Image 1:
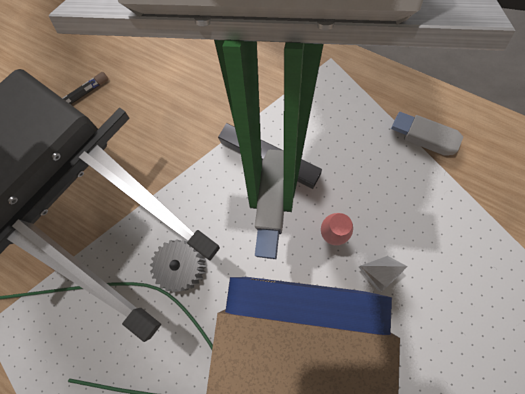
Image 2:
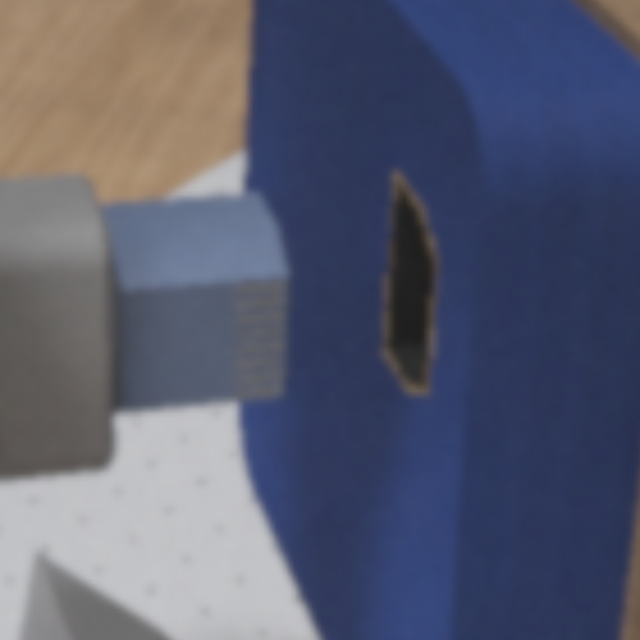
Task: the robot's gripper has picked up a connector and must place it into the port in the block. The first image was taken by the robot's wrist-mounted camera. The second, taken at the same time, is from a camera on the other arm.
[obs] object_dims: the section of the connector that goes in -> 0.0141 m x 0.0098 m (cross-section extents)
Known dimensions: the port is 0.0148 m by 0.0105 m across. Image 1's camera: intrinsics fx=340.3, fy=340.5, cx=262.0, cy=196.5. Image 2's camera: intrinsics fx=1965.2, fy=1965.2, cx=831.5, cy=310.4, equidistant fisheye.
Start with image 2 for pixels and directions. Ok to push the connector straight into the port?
Yes. It's lined up and straight, so push it straight in.
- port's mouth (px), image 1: (263, 280)
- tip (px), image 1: (265, 257)
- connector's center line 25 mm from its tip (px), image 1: (271, 207)
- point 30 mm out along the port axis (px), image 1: (270, 218)
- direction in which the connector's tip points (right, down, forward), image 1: [-0.12, 0.97, -0.21]
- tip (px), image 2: (273, 306)
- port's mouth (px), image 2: (410, 294)
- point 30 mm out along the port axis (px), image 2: (14, 329)
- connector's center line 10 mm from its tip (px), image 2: (140, 318)
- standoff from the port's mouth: 10.7 mm
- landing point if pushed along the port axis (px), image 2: (410, 294)
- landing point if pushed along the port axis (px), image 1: (263, 280)
